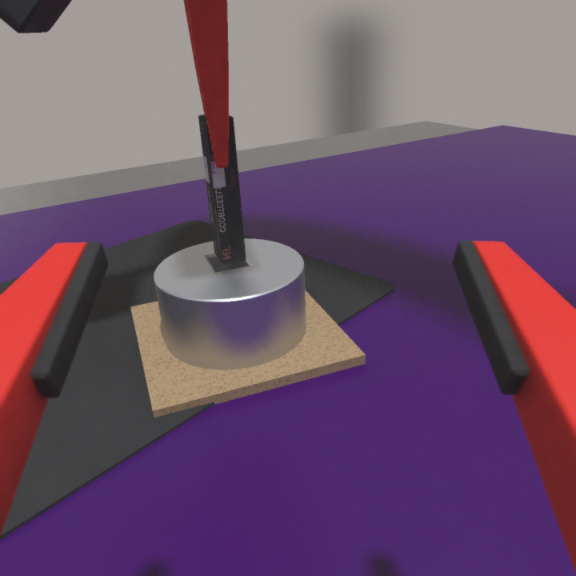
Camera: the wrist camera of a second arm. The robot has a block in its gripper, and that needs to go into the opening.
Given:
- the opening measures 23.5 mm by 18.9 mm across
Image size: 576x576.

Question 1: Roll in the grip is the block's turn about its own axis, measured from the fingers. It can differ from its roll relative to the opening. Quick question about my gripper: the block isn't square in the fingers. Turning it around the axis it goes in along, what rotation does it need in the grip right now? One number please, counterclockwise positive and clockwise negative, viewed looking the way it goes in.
-10°
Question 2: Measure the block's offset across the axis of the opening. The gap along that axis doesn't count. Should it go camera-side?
No.
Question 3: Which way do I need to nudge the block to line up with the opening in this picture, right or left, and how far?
Left, 1.3 mm
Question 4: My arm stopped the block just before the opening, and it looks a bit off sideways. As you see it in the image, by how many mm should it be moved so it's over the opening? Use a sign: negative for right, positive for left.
+1.3 mm
